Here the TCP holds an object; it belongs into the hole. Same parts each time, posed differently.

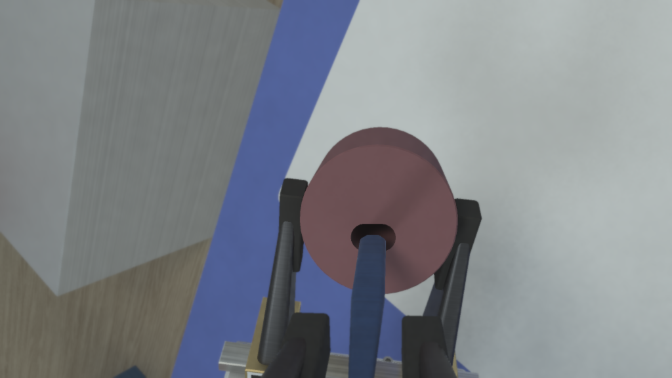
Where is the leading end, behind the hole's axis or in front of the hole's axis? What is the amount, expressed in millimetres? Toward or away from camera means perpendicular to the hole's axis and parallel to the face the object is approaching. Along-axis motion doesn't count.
0.0 mm

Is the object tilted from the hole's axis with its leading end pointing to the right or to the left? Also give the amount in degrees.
0°

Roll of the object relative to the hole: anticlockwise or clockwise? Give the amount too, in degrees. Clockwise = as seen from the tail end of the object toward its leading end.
0°

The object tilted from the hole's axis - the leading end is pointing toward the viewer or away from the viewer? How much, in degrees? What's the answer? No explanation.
0°

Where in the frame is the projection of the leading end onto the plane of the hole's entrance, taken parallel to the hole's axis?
(373, 237)

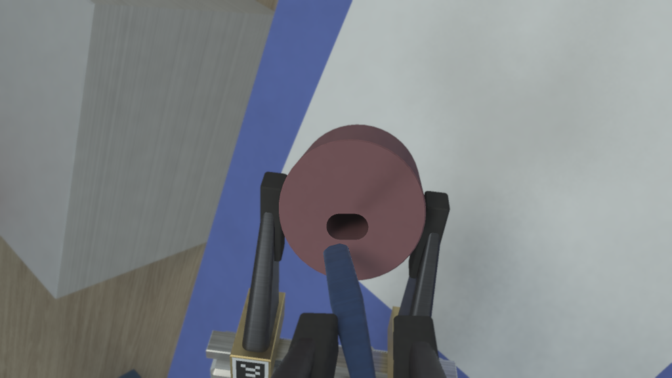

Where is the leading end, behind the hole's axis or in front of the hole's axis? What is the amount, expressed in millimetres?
3.8 mm behind

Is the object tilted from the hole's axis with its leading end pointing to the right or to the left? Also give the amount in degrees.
8° left

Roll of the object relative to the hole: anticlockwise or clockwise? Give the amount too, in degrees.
13° anticlockwise

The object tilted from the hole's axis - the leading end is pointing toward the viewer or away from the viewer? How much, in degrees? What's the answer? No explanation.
5° away

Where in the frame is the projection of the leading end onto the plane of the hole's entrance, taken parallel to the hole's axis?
(338, 235)

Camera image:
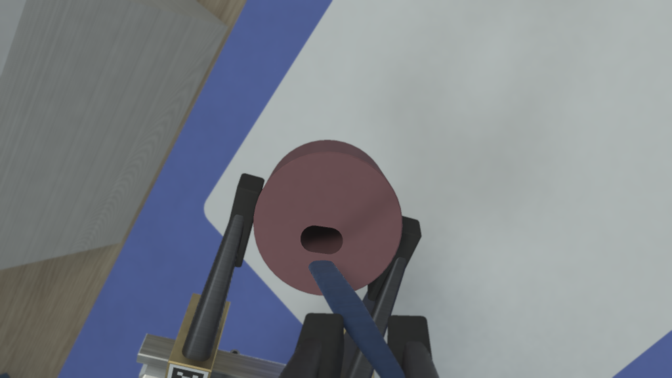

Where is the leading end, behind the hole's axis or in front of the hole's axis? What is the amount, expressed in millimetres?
5.2 mm behind

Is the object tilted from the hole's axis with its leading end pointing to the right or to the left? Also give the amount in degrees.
9° left

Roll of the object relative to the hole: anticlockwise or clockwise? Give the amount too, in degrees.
10° anticlockwise

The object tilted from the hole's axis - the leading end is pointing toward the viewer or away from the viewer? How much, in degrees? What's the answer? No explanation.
5° away

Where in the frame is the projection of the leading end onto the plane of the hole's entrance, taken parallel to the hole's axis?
(319, 255)

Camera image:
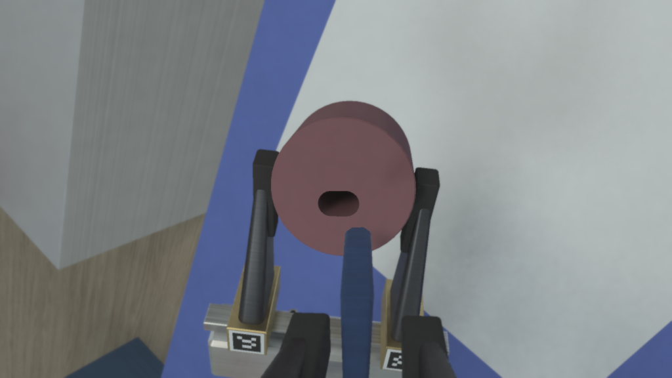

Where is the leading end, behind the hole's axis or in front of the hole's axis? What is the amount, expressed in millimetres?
1.7 mm behind

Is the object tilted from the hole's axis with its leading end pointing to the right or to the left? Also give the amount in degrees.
3° left

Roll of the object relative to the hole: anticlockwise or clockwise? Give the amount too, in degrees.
0°

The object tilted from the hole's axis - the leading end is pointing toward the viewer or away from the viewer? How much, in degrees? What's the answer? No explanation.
1° away

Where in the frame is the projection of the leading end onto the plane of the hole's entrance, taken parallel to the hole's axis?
(360, 213)

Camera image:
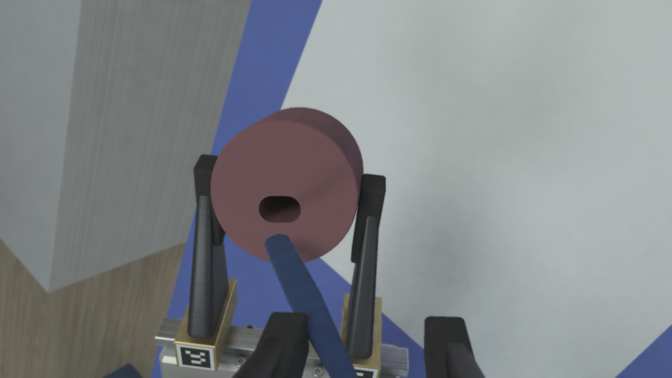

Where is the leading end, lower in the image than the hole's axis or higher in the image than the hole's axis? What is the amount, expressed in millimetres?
6.0 mm lower

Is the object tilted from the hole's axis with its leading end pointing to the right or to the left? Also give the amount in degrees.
21° left

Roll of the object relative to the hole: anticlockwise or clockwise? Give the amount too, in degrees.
14° anticlockwise

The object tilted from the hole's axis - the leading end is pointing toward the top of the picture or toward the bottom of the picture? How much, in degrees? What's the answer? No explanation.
0°

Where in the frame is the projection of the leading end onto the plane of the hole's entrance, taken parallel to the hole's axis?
(281, 226)

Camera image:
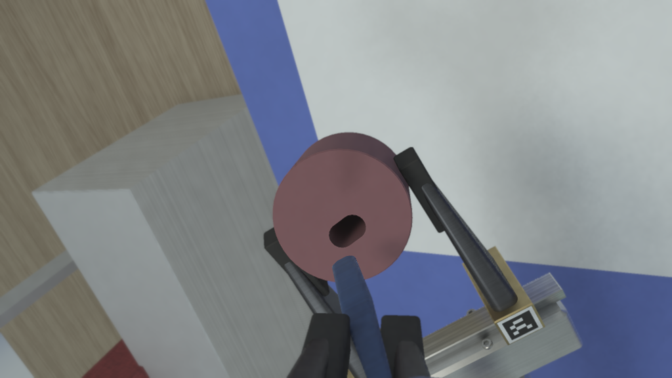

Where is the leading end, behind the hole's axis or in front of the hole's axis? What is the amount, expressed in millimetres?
3.1 mm behind

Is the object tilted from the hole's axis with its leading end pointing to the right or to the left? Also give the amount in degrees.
7° left

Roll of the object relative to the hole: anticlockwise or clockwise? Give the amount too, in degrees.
13° clockwise

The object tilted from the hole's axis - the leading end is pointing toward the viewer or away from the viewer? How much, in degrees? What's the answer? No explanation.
10° away

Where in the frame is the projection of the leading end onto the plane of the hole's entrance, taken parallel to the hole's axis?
(347, 240)
